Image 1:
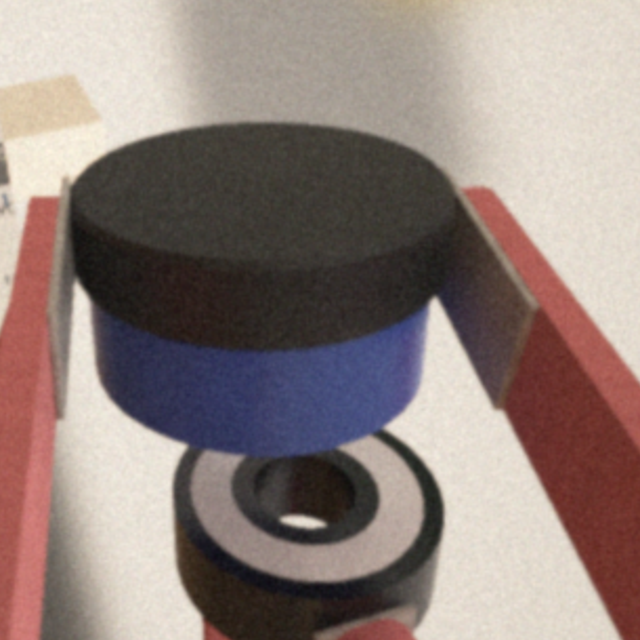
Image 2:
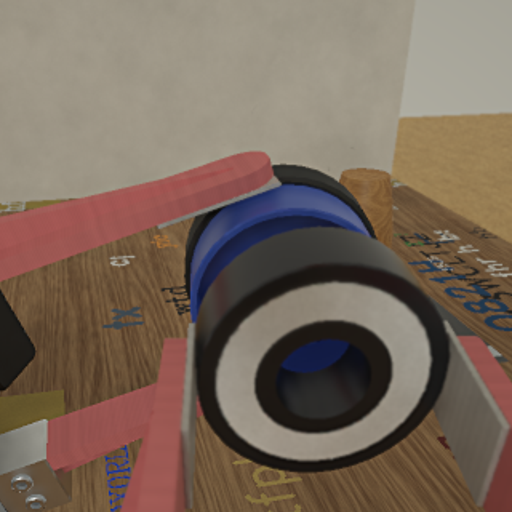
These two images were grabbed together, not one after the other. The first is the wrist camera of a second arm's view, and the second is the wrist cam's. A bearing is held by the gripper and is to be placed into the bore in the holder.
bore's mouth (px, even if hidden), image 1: (254, 352)
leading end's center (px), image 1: (304, 488)
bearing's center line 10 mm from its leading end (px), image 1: (301, 535)
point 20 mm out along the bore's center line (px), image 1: (254, 466)
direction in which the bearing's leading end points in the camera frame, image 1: [-0.06, -0.89, -0.45]
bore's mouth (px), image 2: (289, 305)
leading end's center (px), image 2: (308, 336)
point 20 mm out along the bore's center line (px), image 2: (301, 355)
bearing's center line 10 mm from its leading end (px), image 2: (319, 367)
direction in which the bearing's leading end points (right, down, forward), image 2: [-0.06, -0.58, 0.81]
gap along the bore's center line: 26.6 mm
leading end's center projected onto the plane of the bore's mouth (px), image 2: (291, 271)
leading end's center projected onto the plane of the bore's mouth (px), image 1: (309, 340)
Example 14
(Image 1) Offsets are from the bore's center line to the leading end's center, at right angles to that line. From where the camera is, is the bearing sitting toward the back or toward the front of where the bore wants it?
back
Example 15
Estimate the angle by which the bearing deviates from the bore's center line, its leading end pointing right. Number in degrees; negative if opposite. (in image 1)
1
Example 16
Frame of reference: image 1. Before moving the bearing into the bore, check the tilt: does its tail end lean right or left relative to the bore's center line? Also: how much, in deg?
1 degree left
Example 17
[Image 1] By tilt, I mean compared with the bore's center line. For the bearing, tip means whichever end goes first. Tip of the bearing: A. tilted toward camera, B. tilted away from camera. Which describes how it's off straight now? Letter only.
A
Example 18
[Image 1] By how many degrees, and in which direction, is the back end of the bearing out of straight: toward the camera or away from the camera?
2°, away from the camera
